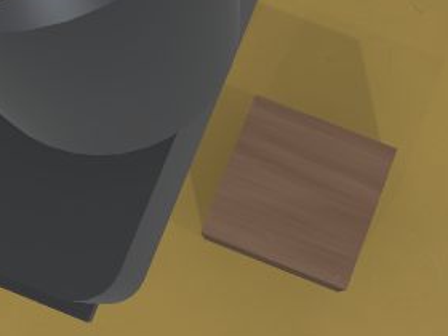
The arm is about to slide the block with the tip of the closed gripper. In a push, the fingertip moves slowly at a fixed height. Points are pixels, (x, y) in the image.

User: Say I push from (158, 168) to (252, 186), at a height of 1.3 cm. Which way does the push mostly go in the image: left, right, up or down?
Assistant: right

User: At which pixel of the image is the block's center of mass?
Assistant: (297, 195)

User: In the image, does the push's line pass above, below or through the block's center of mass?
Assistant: Through it

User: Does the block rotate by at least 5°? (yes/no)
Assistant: no
